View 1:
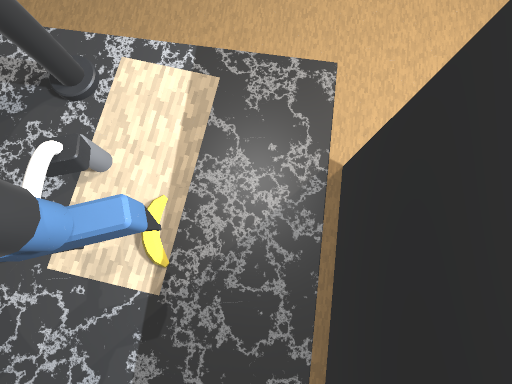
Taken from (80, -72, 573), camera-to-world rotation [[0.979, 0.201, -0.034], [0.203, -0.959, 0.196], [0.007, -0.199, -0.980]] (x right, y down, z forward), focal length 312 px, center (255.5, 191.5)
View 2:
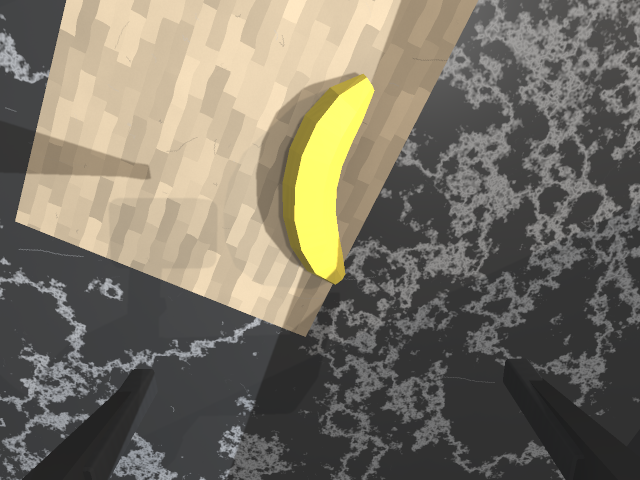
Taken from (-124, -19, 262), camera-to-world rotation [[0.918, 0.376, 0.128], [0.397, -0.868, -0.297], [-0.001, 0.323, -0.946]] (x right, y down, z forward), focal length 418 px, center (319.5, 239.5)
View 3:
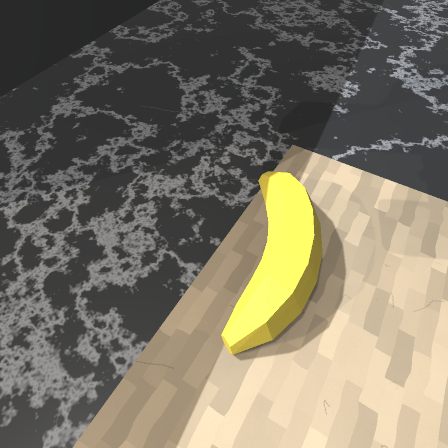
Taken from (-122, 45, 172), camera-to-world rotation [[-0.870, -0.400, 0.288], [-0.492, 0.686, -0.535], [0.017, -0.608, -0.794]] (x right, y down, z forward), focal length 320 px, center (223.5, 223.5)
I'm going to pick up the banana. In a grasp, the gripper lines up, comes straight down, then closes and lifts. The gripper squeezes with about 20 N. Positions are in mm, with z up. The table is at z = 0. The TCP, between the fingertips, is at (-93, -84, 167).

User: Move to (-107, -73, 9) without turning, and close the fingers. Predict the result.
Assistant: It's held firmly, and lifts cleanly.

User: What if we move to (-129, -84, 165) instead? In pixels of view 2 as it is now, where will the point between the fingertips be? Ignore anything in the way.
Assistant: (204, 326)

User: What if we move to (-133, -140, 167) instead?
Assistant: (129, 475)

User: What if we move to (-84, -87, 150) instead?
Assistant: (351, 360)

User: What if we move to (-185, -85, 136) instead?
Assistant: (58, 219)

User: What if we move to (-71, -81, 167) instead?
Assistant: (405, 392)
